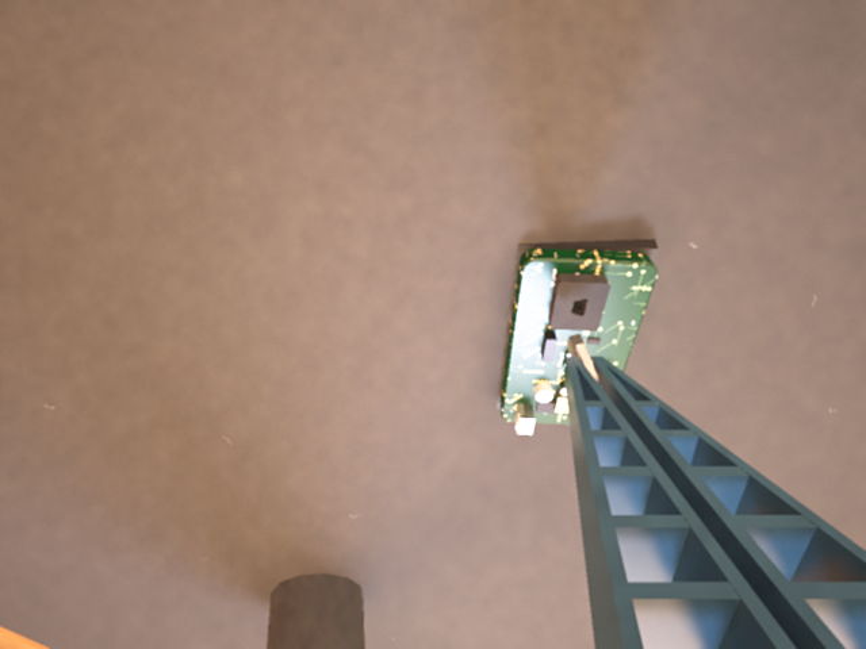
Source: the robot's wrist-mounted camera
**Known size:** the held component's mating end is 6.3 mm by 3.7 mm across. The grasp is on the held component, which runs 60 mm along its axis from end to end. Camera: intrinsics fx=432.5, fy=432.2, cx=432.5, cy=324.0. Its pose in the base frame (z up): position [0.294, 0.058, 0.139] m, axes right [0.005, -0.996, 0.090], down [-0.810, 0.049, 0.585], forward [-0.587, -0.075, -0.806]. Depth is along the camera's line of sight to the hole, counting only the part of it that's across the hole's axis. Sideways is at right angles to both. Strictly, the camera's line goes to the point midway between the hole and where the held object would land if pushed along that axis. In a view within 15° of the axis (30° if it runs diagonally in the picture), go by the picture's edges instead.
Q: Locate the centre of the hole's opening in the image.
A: (579, 307)

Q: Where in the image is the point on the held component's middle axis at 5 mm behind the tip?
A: (577, 351)

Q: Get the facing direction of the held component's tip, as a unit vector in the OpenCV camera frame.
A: [-0.09, -0.75, 0.66]

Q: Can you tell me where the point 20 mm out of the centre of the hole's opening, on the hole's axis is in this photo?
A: (592, 342)

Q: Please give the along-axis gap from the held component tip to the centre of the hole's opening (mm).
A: 14.6 mm

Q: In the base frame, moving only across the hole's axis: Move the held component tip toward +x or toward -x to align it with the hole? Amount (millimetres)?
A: +x, 3.3 mm

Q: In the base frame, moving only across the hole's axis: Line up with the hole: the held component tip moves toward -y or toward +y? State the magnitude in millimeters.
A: -y, 4.3 mm

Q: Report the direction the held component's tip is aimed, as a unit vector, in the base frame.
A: [0.22, 0.01, -0.98]

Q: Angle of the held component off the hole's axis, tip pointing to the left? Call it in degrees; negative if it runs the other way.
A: +3

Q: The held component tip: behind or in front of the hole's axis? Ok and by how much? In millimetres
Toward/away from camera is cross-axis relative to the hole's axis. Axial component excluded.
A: Behind, 1.1 mm

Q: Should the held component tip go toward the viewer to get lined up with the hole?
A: Yes

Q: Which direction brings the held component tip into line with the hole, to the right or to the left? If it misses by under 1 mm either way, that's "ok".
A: Right

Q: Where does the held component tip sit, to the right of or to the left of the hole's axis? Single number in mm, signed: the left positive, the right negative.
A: +5.3

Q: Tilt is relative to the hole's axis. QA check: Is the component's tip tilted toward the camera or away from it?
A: The tip is tilted 16° toward the camera.

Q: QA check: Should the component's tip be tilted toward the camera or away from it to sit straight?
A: The tip should be tilted 16° away from the camera.

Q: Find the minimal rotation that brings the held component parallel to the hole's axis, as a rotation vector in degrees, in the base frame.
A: [-10, 13, -2]
